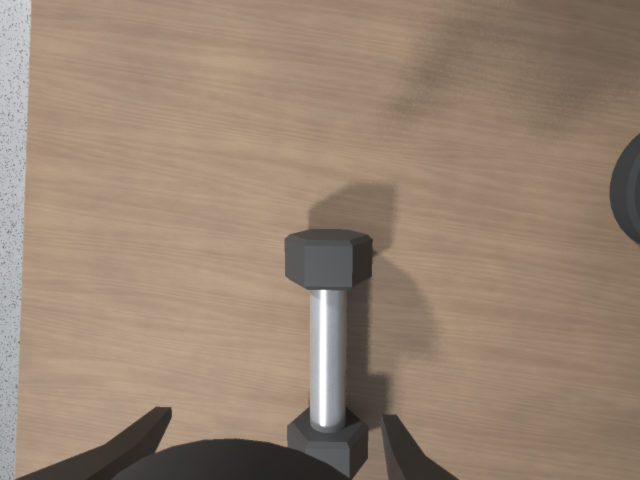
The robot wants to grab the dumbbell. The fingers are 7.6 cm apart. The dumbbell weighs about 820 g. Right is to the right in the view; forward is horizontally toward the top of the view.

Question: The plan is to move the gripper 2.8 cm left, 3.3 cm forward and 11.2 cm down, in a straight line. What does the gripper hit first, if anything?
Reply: The dumbbell

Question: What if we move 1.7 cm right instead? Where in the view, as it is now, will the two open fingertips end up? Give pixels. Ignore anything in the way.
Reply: (218, 412) and (428, 419)

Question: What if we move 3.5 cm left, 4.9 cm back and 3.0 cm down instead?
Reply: (125, 472) and (293, 478)

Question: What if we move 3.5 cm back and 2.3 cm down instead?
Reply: (195, 454) and (372, 461)

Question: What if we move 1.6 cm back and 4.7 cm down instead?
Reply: (208, 388) and (368, 393)

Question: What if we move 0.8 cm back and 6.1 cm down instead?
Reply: (215, 359) and (366, 363)

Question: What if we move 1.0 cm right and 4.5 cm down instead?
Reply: (226, 357) and (390, 362)

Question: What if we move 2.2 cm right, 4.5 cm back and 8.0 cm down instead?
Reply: (266, 405) and (403, 410)
